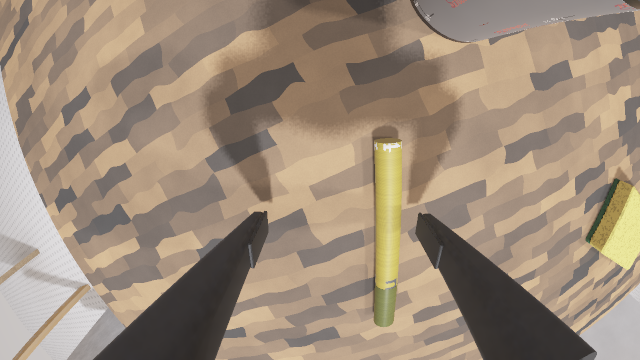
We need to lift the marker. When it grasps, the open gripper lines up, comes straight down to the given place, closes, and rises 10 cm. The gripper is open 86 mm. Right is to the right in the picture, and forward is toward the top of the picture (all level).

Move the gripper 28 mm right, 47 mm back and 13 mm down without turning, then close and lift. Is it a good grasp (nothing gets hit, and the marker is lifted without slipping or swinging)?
Yes
